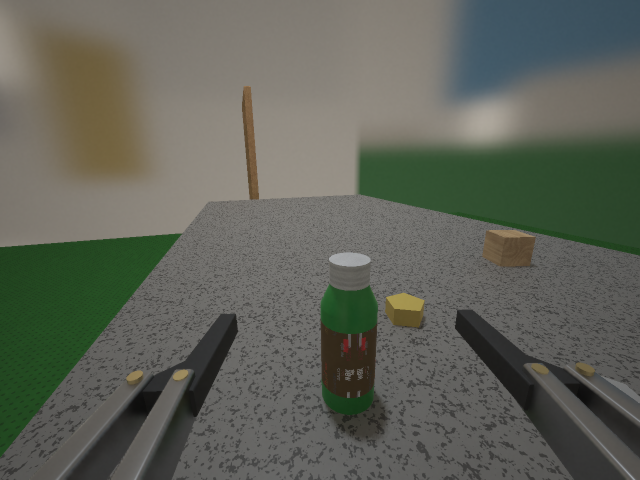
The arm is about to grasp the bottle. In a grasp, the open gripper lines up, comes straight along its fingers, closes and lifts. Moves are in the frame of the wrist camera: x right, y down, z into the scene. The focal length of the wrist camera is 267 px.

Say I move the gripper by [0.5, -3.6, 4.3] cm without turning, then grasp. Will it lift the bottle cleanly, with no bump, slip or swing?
No.

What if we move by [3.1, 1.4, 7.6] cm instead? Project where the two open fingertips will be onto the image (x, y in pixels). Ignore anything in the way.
[307, 310] and [446, 308]

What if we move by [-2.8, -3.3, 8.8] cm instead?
[236, 249] and [367, 247]

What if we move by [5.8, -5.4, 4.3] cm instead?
[346, 220] and [510, 218]

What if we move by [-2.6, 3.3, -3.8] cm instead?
[130, 451] and [437, 445]

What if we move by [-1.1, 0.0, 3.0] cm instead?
[233, 307] and [412, 304]

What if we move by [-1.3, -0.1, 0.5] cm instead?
[213, 317] and [424, 313]

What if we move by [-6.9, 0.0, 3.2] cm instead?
[140, 306] and [316, 303]

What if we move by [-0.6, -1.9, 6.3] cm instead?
[256, 270] and [404, 267]
